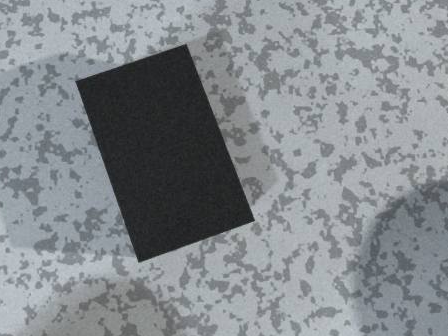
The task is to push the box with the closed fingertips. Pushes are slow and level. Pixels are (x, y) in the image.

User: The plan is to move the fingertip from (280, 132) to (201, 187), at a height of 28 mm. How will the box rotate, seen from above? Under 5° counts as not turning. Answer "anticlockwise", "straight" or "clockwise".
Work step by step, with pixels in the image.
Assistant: In the image, it goes mostly left.
The center of mass is at (160, 157). Projected to the push's height, it's at (162, 152).
The push's line passes below the center of mass.
Pushing left, below the center of mass, turns it clockwise.
Answer: clockwise
